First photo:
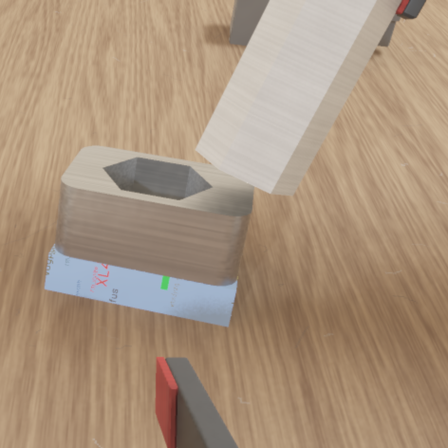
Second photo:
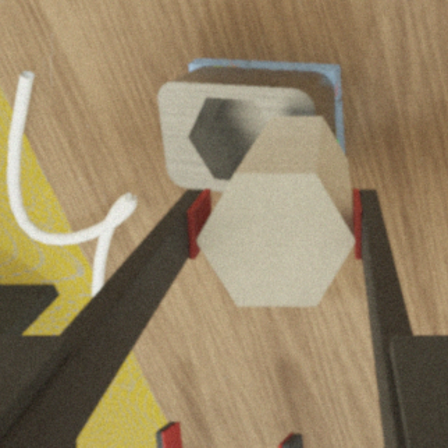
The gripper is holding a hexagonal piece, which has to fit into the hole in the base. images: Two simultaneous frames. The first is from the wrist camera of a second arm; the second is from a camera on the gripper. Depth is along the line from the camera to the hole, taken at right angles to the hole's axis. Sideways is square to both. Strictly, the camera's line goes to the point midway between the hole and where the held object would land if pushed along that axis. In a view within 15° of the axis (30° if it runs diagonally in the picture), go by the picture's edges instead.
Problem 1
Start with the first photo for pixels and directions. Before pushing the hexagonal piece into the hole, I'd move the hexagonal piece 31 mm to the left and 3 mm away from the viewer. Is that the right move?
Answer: Not yet. Swing the hexagonal piece's rear end 16° to the left and 10° toward the viewer, pivoting on its tip. Then make that move, and slide it straight in.
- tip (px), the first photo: (243, 172)
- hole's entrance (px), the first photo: (157, 177)
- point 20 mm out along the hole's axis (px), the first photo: (165, 126)
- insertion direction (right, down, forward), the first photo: [-0.09, 0.88, 0.47]
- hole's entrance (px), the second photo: (233, 141)
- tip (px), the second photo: (297, 159)
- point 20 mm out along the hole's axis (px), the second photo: (210, 159)
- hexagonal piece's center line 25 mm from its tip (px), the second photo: (293, 176)
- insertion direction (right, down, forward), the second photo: [0.28, -0.31, 0.91]
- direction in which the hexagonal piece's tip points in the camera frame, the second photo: [0.00, -0.15, 0.99]
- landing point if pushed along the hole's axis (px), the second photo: (304, 151)
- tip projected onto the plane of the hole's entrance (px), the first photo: (239, 193)
